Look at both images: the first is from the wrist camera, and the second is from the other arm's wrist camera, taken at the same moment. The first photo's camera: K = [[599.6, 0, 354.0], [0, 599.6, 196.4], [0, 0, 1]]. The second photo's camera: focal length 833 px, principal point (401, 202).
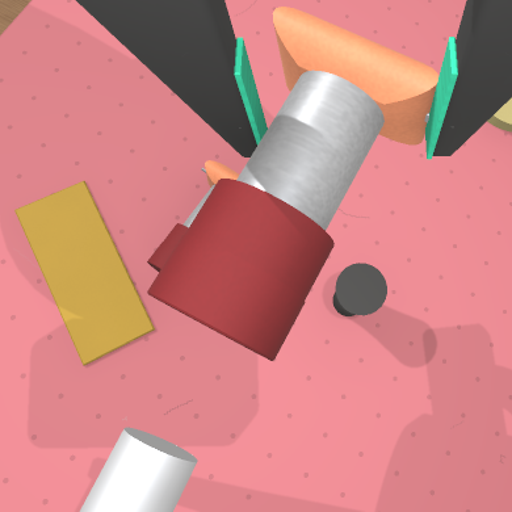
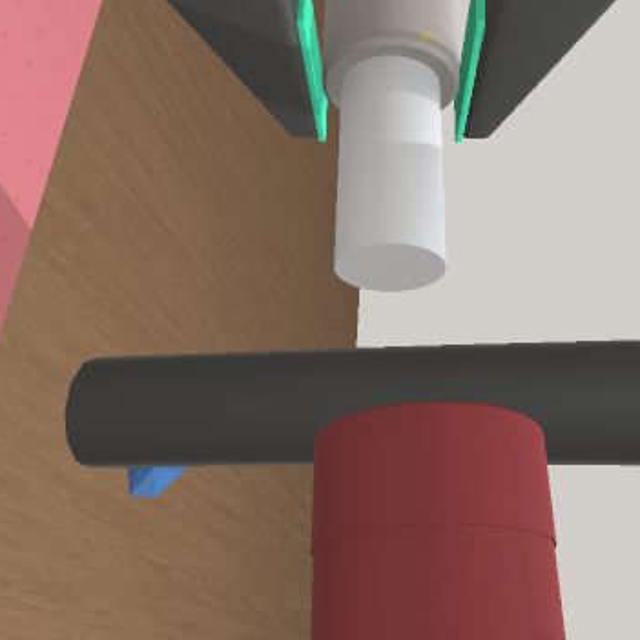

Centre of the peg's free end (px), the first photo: (161, 444)
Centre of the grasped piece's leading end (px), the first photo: (210, 328)
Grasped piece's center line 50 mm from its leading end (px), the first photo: (354, 79)
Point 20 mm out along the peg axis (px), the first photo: (223, 323)
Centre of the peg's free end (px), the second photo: (390, 268)
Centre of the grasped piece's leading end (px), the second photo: (428, 439)
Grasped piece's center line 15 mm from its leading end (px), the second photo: (435, 606)
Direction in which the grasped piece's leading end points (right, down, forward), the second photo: [-0.03, -0.84, 0.55]
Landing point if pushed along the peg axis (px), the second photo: (425, 270)
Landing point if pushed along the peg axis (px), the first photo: (150, 443)
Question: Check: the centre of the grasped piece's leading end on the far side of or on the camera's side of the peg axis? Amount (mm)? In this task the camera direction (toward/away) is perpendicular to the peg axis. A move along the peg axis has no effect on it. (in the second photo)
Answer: Far side, 1 mm
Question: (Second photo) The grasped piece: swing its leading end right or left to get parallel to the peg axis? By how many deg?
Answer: Right, 1°
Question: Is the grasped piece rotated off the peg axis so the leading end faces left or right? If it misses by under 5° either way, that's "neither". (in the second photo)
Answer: neither
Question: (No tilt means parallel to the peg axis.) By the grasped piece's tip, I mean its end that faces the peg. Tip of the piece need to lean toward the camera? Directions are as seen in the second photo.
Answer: Yes
